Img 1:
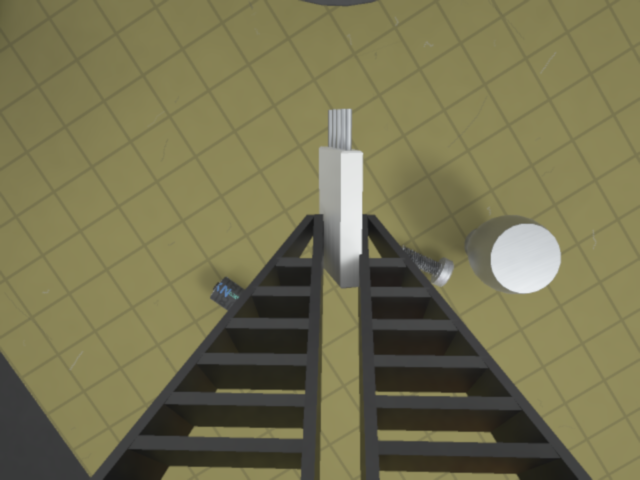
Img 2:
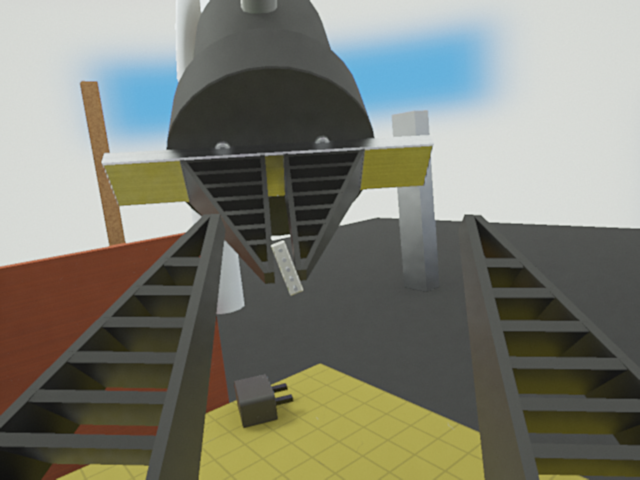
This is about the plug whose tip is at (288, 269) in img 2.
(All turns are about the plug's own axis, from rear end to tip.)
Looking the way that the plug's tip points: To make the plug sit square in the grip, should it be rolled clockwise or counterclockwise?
counterclockwise
